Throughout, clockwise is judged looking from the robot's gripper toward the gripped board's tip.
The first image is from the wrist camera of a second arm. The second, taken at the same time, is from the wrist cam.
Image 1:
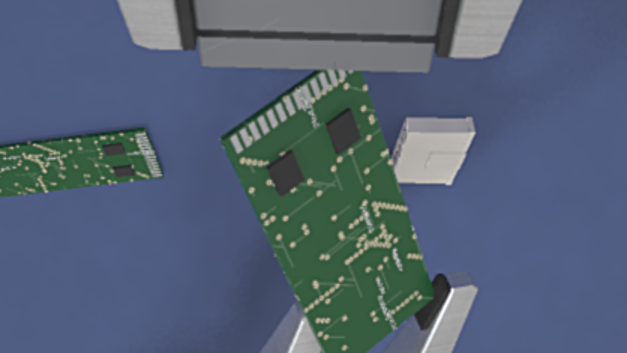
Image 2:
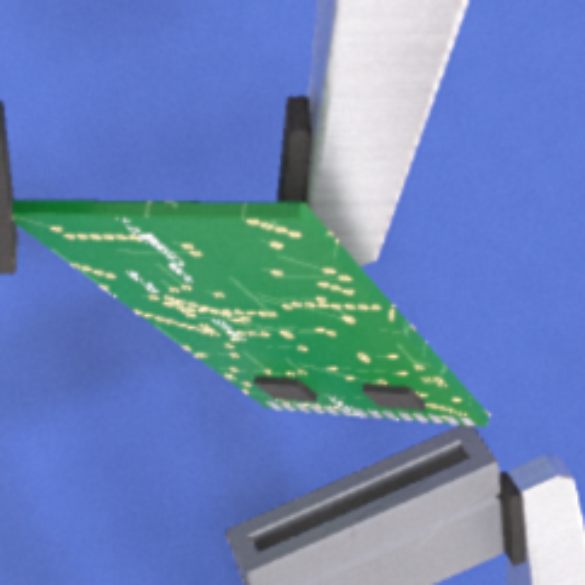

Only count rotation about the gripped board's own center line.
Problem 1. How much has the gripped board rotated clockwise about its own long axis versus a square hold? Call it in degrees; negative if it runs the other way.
+12
